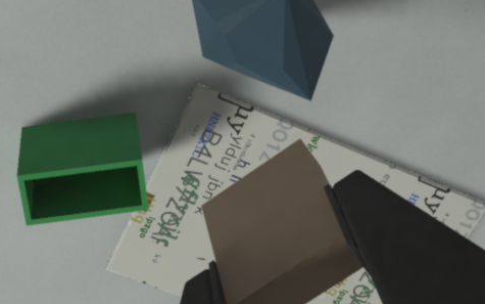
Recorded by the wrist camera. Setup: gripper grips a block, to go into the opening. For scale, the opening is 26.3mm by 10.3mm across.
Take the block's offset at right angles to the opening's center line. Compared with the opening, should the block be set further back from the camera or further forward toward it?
Further back
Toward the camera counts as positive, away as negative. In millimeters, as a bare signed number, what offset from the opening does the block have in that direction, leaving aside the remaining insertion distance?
11
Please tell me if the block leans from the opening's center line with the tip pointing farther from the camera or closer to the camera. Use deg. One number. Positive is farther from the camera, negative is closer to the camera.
-2
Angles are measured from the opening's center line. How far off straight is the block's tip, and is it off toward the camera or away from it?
2°, toward the camera
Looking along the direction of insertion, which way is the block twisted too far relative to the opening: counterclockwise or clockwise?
counterclockwise
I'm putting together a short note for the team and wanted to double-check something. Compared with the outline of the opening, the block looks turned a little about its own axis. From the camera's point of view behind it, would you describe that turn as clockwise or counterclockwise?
Counterclockwise
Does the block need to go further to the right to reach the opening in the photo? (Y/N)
N
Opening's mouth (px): [83, 193]
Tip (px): [260, 185]
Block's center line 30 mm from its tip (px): [289, 263]
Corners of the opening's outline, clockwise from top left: [23, 180], [137, 165], [142, 205], [31, 219]
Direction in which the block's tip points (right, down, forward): [-0.07, -0.50, 0.86]
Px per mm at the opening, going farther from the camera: 3.9
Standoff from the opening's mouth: 33 mm
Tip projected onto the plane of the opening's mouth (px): [238, 122]
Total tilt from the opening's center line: 2°
